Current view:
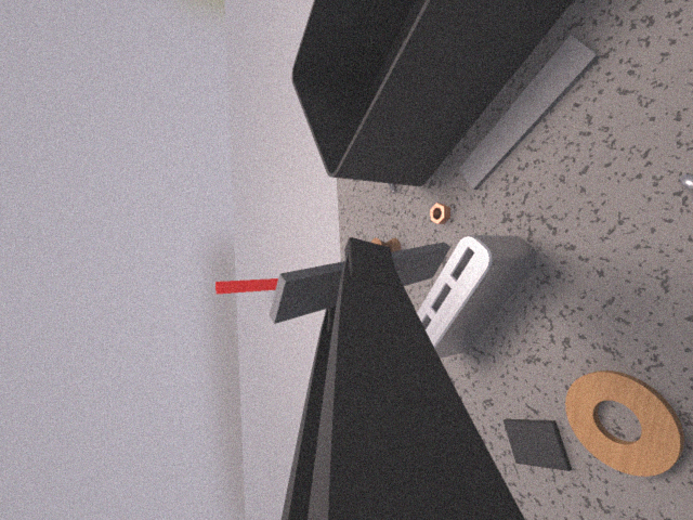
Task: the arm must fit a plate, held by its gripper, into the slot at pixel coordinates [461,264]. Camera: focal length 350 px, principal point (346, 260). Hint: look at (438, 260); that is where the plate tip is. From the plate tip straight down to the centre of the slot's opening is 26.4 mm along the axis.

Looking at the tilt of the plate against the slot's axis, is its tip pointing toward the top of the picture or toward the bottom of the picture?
Up

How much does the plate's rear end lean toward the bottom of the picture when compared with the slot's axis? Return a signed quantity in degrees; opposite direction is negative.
+7

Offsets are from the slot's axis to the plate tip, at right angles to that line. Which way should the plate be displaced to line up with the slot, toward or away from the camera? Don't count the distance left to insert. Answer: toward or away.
away

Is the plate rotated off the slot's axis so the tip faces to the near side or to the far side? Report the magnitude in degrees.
8° to the far side

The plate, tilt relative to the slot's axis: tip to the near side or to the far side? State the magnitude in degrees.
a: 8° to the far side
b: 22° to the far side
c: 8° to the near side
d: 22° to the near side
a

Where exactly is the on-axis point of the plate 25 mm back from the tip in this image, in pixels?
(404, 268)

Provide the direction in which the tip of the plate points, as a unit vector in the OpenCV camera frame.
[0.77, -0.15, 0.62]

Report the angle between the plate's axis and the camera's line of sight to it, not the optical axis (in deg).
37

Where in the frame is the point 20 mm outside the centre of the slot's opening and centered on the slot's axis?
(435, 265)

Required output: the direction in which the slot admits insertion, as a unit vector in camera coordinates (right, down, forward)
[0.86, -0.02, 0.51]

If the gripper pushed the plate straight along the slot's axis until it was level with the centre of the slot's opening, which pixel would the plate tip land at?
(475, 258)

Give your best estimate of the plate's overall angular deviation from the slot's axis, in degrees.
11
